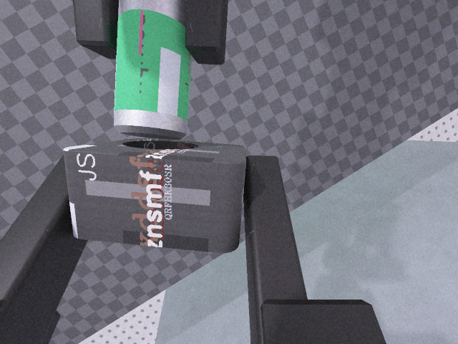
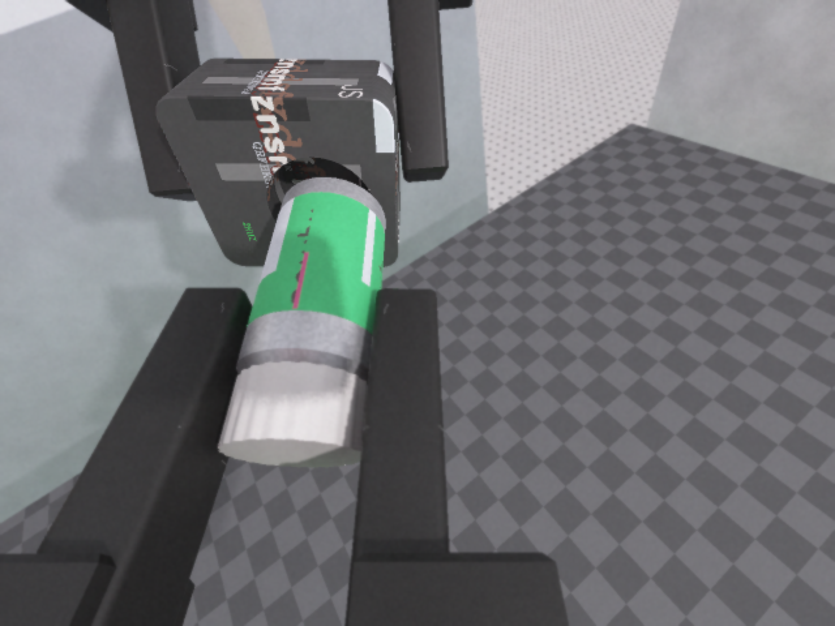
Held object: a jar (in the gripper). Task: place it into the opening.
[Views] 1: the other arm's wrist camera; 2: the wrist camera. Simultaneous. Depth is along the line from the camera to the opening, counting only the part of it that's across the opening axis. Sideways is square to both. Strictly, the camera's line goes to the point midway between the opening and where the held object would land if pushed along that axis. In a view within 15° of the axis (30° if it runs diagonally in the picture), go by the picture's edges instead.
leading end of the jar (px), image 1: (152, 136)
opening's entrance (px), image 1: (162, 144)
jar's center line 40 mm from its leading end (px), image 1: (158, 25)
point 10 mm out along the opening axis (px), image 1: (162, 117)
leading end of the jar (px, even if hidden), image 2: (335, 213)
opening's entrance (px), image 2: (322, 208)
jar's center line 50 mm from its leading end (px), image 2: (302, 409)
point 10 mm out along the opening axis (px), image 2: (315, 232)
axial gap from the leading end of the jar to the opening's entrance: 3 mm
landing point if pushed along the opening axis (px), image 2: (337, 207)
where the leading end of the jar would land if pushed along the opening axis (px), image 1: (152, 143)

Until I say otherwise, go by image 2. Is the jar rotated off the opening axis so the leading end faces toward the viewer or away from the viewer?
toward

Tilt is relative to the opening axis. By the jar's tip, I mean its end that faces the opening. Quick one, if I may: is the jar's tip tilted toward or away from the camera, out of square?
Toward

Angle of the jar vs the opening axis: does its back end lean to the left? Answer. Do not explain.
no

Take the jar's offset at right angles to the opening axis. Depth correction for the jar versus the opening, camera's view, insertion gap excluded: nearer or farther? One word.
farther

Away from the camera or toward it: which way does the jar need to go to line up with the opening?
away
